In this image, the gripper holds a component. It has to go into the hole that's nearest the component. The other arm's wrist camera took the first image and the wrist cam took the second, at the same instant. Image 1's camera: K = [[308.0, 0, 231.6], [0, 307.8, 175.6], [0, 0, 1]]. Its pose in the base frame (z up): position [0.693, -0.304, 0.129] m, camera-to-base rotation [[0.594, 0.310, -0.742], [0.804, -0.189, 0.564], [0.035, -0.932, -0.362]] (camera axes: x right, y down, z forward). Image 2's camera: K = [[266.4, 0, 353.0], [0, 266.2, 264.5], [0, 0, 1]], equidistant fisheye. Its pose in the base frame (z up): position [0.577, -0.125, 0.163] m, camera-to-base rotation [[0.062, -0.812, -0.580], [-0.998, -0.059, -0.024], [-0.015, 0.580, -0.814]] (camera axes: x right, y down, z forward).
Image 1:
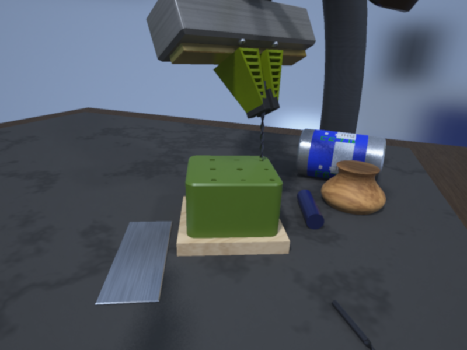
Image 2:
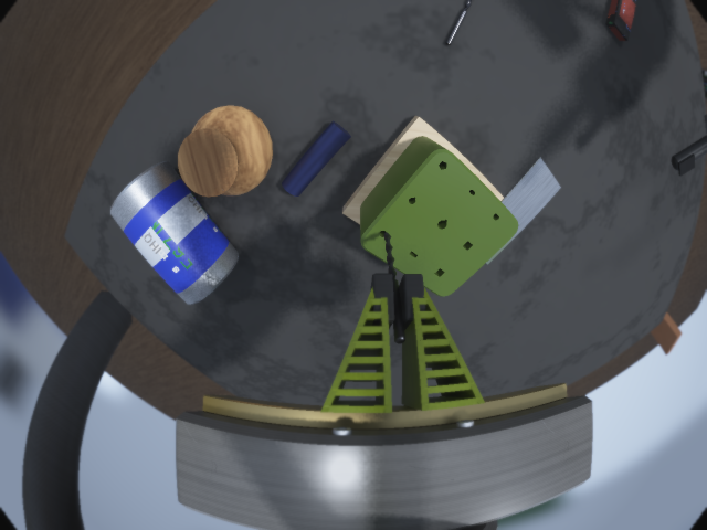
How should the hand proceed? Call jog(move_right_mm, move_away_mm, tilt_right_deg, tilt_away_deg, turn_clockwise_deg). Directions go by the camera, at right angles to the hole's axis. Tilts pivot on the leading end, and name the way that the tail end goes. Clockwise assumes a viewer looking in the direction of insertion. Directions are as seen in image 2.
jog(-2.1, 1.1, 2, -4, 0)
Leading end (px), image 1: (261, 157)
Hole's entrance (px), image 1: (261, 160)
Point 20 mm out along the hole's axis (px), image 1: (263, 136)
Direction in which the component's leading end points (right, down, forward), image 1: [0.00, 0.95, 0.30]
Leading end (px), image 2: (387, 234)
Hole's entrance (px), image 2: (383, 234)
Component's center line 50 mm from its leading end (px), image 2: (397, 318)
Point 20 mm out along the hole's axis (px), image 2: (386, 257)
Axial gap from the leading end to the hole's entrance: 2.9 mm
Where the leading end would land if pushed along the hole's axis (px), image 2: (386, 231)
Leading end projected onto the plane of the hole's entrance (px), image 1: (261, 161)
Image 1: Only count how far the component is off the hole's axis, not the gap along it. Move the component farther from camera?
Yes
